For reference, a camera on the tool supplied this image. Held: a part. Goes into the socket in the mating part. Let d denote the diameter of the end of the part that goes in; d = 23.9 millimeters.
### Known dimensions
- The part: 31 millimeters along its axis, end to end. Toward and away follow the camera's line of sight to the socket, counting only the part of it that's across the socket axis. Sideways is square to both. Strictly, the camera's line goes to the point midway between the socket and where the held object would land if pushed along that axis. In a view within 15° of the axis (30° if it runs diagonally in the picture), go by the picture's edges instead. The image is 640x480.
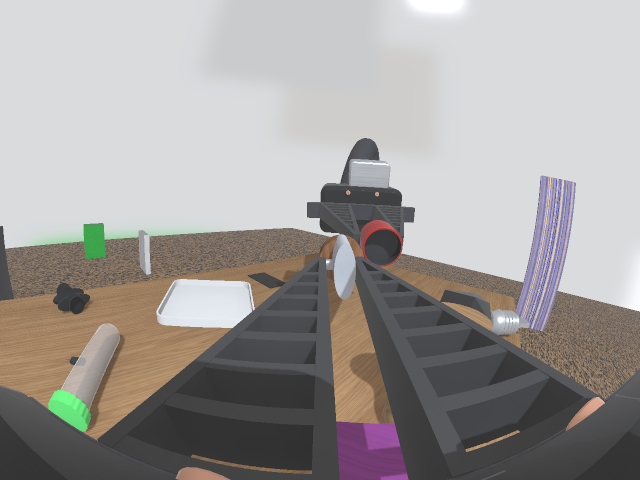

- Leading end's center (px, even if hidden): (340, 254)
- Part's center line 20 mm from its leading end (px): (343, 265)
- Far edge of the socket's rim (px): (387, 264)
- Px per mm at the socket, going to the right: 1.5
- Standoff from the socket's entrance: 23.2 mm
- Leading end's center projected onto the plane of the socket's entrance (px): (339, 242)
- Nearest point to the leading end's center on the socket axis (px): (390, 259)
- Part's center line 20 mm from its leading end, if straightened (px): (341, 267)
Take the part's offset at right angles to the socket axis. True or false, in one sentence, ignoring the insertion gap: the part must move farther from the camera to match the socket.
True, it must move farther from the camera.
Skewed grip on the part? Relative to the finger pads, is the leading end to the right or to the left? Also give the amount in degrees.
0°
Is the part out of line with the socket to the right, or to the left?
left
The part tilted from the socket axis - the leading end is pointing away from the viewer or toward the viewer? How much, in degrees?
3° away
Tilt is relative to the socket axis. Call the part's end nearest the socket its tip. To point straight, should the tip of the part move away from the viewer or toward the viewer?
toward
